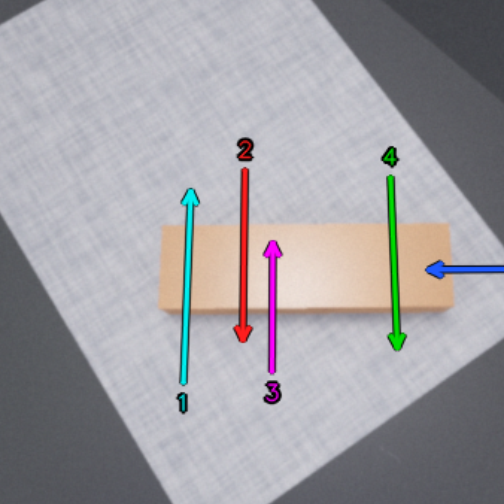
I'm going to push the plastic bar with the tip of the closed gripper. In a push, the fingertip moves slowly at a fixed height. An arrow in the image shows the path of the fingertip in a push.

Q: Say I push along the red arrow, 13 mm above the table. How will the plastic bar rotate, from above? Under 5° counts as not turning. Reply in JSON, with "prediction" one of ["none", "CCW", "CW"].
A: {"prediction": "CCW"}

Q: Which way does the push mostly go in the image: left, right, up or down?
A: down

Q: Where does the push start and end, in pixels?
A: From [245, 170] to [242, 339]
